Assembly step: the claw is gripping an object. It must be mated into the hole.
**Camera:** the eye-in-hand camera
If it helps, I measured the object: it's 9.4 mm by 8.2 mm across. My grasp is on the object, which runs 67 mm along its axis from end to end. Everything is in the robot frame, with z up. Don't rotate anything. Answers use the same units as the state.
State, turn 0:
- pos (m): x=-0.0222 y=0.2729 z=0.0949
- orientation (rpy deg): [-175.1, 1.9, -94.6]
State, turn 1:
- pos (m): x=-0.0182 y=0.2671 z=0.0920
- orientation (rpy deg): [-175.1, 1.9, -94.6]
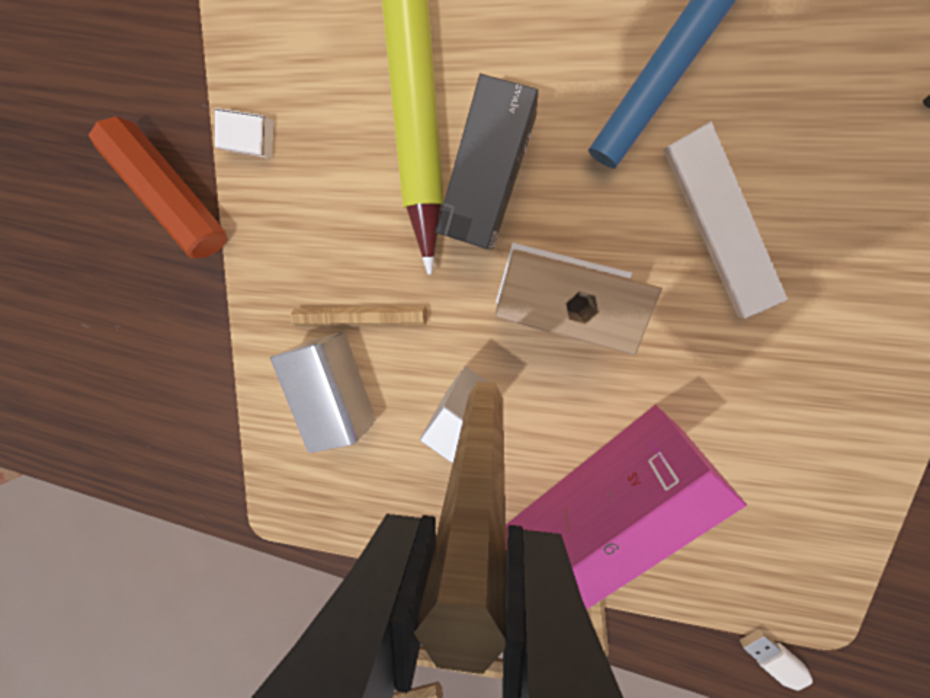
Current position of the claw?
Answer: x=-0.0182 y=0.2671 z=0.0920

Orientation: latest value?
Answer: [-175.1, 1.9, -94.6]
